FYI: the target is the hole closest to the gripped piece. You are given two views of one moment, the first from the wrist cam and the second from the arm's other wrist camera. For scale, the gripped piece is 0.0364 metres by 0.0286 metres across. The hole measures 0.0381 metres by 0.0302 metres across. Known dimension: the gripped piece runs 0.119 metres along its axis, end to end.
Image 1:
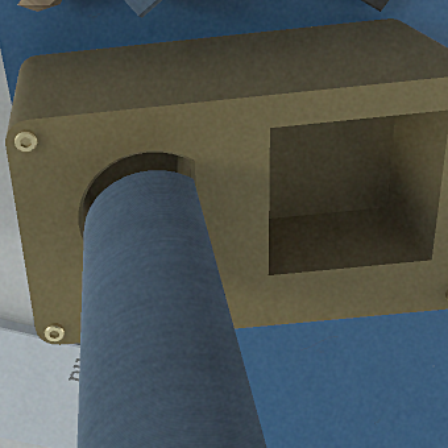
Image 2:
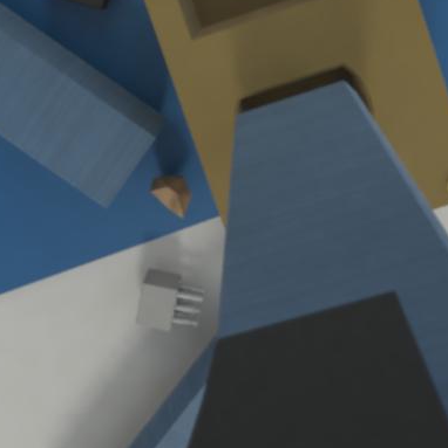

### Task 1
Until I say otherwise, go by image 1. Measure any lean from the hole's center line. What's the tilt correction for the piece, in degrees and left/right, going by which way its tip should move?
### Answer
2° left
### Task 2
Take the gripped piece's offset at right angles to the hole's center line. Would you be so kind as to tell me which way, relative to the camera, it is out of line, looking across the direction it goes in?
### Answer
Toward the camera
